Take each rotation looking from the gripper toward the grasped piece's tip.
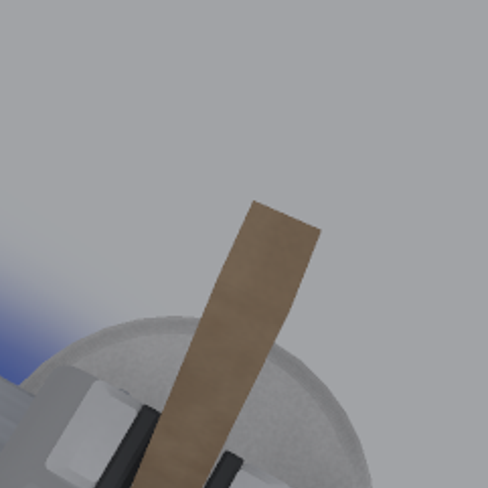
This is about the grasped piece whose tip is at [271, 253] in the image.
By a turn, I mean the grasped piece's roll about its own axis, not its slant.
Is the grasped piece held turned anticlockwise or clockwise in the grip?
clockwise
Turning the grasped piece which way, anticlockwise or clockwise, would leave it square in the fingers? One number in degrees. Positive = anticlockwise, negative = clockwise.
+7
